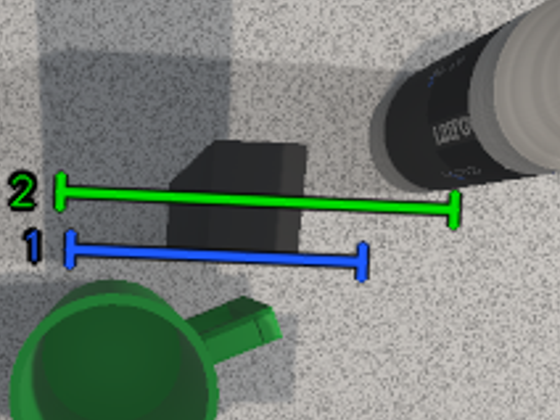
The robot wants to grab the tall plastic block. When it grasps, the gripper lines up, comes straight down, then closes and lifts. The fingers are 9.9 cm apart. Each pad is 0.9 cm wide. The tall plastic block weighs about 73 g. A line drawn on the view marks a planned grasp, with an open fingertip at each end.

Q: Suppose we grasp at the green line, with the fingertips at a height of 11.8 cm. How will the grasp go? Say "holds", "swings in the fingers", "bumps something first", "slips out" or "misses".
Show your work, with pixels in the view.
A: Open fingertips: [60, 191] and [454, 209]
Way in: clear.
Between the pads: nothing. They close 0.8 cm short of it.
Answer: misses
